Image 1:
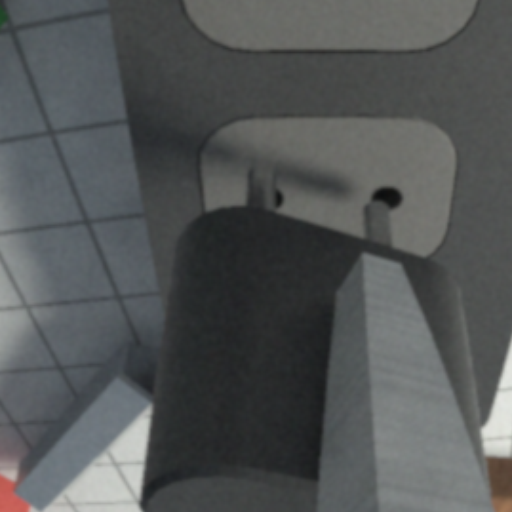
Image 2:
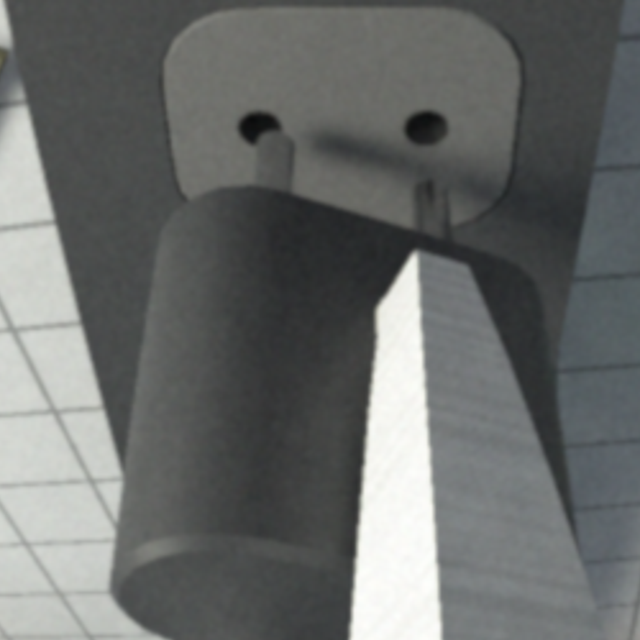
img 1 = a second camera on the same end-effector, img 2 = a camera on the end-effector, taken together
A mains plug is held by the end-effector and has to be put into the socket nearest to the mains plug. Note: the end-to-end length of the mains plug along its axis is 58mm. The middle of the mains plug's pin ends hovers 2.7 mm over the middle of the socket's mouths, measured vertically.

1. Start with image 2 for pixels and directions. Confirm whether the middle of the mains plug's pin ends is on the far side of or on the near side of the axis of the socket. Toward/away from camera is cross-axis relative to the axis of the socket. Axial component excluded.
Far side
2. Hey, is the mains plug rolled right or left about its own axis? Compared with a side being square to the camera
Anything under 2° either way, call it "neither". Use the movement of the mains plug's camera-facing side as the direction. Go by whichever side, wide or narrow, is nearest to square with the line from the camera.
Right
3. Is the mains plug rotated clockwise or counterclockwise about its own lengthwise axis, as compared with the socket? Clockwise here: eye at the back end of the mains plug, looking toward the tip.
Clockwise
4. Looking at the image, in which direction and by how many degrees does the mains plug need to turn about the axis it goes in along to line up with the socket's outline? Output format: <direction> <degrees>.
counterclockwise 22
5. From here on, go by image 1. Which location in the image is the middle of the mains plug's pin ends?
(319,192)
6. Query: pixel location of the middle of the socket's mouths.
(327,198)
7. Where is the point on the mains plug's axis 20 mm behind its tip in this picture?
(321,285)
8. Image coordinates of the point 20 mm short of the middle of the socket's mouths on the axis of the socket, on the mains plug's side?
(329,289)
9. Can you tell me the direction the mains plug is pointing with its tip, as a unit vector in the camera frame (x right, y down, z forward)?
[0.00, -0.76, 0.65]
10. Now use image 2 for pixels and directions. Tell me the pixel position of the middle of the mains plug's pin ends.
(354,167)
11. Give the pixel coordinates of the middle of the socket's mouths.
(343,128)
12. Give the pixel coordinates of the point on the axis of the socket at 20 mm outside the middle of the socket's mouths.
(342,249)
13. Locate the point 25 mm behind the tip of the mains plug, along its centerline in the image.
(355,329)
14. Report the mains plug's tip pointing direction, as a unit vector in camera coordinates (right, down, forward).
[0.00, -0.76, 0.65]
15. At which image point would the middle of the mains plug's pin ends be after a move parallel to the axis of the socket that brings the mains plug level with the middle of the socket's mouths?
(353,152)
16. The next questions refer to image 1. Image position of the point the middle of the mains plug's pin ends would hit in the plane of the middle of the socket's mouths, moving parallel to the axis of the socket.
(319,181)
